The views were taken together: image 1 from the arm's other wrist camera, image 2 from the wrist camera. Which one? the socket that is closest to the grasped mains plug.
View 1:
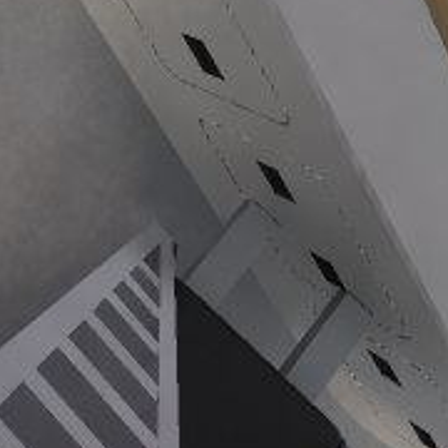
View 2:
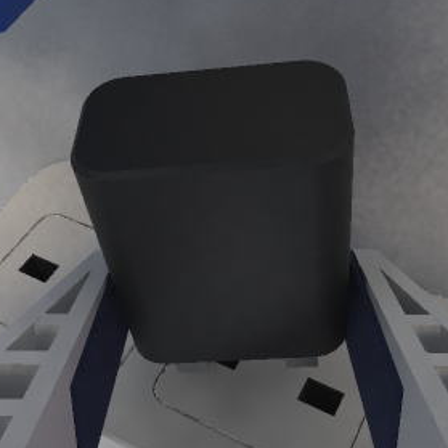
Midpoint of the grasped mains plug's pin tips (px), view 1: [311, 256]
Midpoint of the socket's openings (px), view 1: [302, 228]
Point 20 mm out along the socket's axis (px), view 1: [216, 321]
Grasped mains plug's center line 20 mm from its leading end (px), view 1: [232, 358]
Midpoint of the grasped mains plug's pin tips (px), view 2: [247, 362]
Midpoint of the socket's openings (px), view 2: [271, 373]
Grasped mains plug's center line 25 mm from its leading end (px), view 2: [235, 285]
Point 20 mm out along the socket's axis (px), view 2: [275, 319]
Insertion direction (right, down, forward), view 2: [0.03, 0.64, 0.77]
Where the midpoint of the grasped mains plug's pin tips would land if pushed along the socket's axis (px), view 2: [247, 366]
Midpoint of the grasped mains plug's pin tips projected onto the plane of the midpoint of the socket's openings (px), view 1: [317, 250]

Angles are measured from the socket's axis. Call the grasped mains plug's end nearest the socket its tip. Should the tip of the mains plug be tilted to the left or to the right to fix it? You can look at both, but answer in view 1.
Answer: The tip should be tilted to the right.

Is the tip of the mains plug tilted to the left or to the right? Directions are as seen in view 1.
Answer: The tip is tilted to the left.

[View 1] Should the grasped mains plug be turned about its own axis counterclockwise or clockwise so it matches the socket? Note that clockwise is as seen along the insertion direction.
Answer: Clockwise

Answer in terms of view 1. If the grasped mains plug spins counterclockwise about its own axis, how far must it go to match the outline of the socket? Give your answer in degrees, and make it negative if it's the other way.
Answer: -27

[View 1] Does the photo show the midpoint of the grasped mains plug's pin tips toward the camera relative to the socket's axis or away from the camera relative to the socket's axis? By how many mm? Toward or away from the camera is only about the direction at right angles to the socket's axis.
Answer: Away, 3.1 mm

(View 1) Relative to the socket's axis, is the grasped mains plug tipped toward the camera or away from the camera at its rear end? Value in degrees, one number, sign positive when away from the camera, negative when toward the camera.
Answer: 4

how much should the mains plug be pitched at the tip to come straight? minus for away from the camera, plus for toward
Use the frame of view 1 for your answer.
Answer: -4°

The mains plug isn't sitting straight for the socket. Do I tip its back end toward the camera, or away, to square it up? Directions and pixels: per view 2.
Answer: Toward

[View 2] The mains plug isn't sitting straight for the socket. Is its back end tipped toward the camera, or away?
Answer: Away
